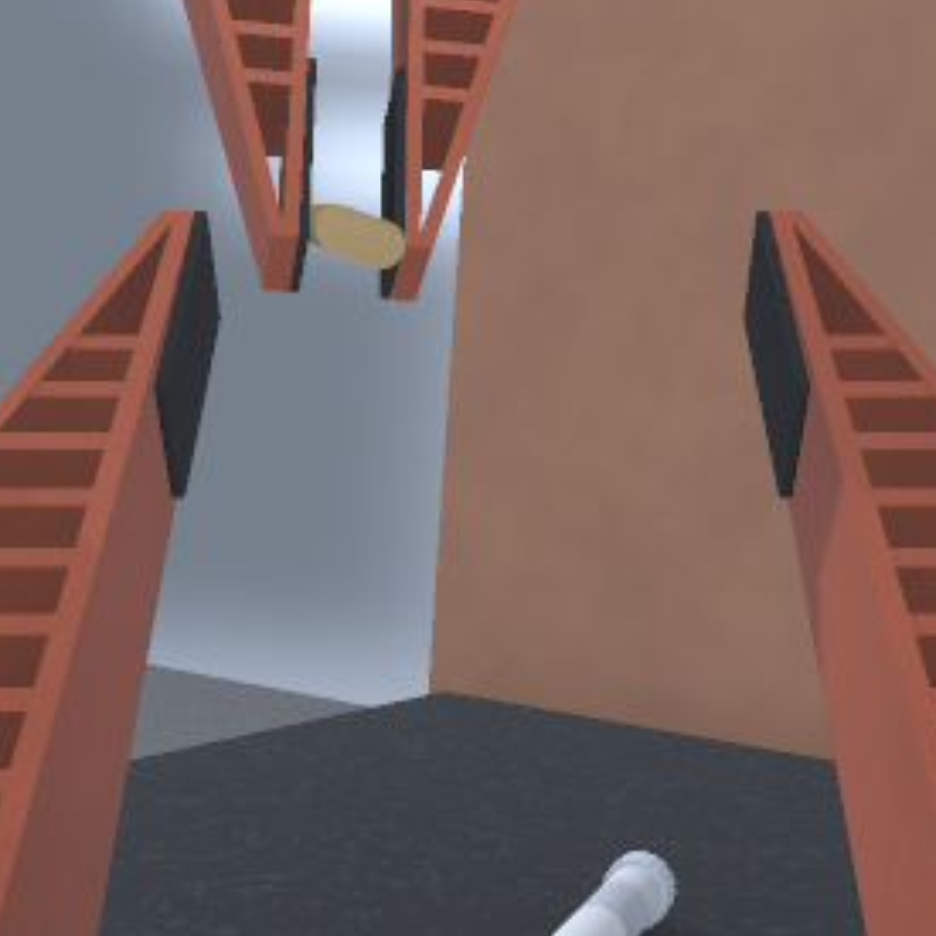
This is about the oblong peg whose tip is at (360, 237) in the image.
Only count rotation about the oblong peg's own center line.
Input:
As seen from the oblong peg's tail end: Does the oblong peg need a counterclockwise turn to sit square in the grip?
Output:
no

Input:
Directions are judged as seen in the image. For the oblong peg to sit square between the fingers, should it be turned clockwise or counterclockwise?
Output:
counterclockwise

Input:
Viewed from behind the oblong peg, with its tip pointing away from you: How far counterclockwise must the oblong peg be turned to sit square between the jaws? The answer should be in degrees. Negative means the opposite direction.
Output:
-16

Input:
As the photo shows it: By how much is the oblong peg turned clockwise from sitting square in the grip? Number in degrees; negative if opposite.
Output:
+16
